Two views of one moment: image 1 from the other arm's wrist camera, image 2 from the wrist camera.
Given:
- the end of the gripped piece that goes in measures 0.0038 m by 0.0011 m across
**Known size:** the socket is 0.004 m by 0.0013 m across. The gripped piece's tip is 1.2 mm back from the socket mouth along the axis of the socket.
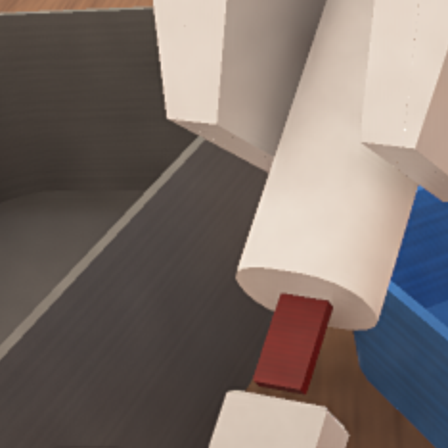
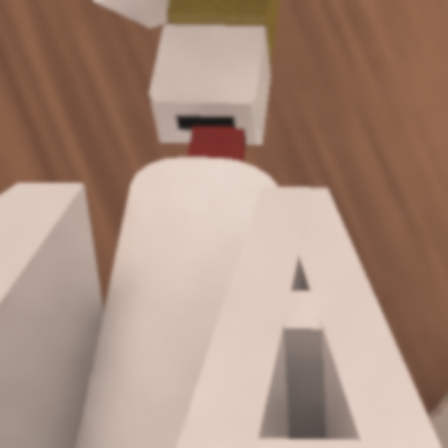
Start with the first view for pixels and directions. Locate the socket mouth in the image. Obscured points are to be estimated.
x=290, y=408
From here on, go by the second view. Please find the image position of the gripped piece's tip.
x=219, y=132
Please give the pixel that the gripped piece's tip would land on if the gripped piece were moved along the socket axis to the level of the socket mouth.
x=221, y=120
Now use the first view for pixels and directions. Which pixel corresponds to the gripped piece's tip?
x=279, y=388
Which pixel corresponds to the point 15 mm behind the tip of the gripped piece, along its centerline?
x=338, y=200
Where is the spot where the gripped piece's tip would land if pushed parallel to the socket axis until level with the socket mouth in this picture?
x=274, y=404
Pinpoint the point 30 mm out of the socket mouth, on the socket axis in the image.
x=403, y=45
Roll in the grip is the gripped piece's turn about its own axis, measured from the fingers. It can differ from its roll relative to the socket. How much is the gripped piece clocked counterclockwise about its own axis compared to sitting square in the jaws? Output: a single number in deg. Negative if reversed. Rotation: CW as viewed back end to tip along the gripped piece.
0
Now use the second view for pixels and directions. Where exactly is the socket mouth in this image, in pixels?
x=206, y=123
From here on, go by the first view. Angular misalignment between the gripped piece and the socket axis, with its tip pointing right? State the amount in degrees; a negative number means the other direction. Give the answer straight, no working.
0
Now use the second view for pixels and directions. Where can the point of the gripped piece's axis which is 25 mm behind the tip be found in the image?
x=172, y=435
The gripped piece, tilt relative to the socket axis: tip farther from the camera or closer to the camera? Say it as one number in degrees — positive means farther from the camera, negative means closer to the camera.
0
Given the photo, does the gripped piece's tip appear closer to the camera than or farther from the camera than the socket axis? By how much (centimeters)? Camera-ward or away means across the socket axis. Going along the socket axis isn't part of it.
closer, 0.06 cm
